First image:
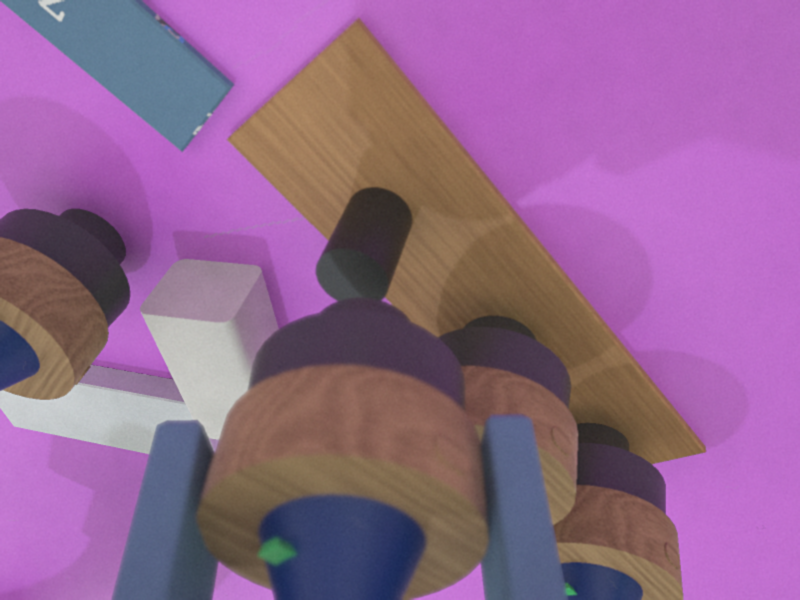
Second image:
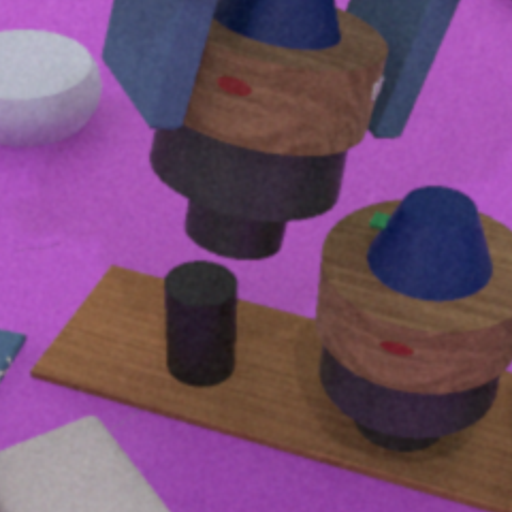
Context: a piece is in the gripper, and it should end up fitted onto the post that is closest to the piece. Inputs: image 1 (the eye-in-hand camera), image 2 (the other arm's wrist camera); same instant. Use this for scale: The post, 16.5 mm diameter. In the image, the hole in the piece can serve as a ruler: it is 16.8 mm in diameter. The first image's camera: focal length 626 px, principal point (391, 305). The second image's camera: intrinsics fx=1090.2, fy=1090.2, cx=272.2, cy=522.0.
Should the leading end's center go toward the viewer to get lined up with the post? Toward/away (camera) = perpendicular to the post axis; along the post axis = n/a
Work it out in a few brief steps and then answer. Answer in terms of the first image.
The first image: leading end at (363, 336), post at (351, 279)
The second image: leading end at (233, 235), post at (200, 282)
Let g be the gap along the axis, d the offset away from the first image's camera, and s the offset to the right in the first image
s ≈ 6.9 mm
In the first image it looks 9.8 mm out along the axis: 0.7 g + 0.71 d - 0.03 s = 9.8
In the second image it looks 10.1 mm out along the axis: 0.79 g - 0.6 d + 0.08 s = 10.1
Solving: g = 13.0 mm, d = 1.2 mm
So: Yes
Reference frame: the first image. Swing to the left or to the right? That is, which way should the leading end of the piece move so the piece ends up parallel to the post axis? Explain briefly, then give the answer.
Leading end at (363, 336)
50 mm back along its center line: (338, 576)
If it were straight, that would be at (272, 574)
The difference has a component of 60.3 px to the right
At about 6.81 px/mm, that's 60.3 / 6.81 = 8.9 mm
Its back end leans asin(8.9 / 50) = 10° that way, so its leading end points to the left
So: Right
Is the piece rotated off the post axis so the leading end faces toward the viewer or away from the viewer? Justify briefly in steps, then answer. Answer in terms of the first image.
If it were straight, the piece would be seen about 49° from end-on
It's seen about 44° from end-on
Its back end leans 49 - 44 = 5° toward the viewer, so its leading end points away from the viewer
So: Away
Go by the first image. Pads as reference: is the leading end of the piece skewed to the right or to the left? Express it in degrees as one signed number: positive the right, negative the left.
+4
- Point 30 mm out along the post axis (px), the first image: (305, 383)
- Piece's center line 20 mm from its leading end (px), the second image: (250, 146)
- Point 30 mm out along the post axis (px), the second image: (200, 162)
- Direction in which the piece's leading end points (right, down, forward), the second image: [-0.20, 0.73, 0.66]
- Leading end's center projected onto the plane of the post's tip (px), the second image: (232, 284)
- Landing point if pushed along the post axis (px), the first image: (379, 294)
